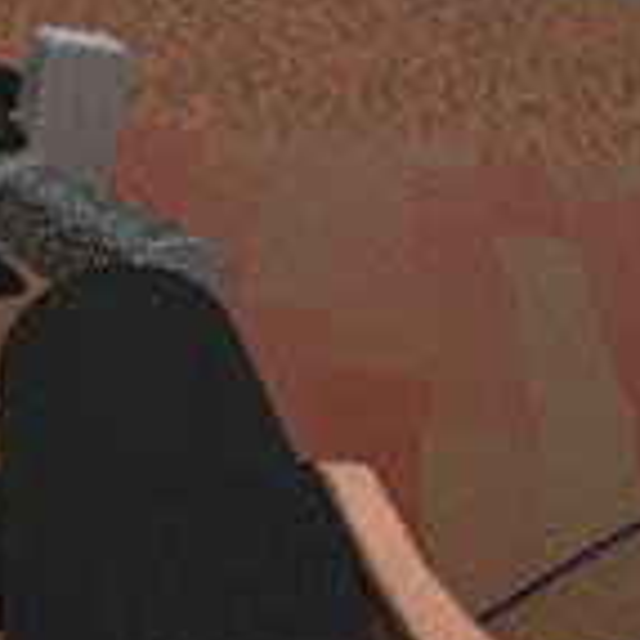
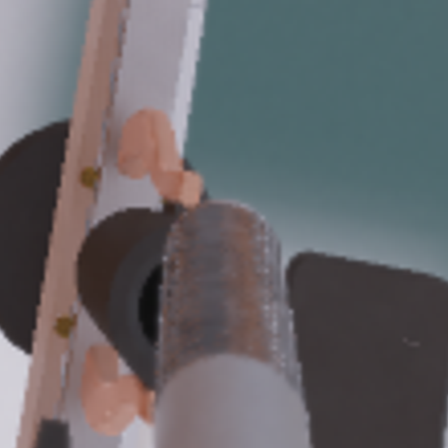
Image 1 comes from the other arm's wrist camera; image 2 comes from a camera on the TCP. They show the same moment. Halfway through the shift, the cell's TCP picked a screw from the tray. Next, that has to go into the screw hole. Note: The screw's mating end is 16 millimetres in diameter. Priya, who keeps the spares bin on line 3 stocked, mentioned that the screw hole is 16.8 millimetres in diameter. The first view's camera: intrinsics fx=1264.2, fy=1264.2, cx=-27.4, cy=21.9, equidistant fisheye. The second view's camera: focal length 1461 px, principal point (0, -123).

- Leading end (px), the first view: (179, 299)
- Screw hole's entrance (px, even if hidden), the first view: (120, 379)
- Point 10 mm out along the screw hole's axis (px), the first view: (111, 339)
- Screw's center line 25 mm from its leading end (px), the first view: (98, 250)
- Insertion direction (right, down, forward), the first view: [0.00, 0.18, -0.98]
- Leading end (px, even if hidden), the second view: (222, 252)
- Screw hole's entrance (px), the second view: (194, 310)
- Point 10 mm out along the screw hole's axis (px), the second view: (204, 317)
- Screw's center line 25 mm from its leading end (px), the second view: (225, 326)
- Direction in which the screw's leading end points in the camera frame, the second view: [0.14, -0.10, 0.99]
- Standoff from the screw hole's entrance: 23.9 mm
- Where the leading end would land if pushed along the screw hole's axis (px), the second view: (196, 243)
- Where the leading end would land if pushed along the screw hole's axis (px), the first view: (213, 387)
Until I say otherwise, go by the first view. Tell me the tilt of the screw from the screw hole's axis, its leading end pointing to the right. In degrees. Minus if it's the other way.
19
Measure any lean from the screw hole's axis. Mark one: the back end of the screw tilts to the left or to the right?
left
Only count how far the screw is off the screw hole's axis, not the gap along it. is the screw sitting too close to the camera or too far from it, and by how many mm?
too far from the camera, 4.4 mm
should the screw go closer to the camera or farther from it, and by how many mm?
closer to the camera, 4.4 mm
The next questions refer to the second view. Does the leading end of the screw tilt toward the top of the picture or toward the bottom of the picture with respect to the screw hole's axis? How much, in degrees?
16° up
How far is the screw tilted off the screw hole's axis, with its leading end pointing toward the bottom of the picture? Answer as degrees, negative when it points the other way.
-16
